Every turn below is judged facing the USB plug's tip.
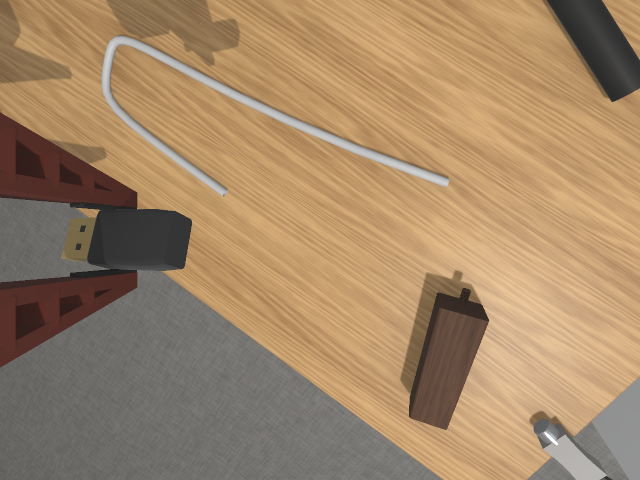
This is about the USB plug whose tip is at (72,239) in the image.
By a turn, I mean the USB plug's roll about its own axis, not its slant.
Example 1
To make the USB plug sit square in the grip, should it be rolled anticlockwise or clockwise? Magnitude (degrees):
Clockwise, 15°
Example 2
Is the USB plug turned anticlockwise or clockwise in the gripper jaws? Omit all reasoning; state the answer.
Anticlockwise
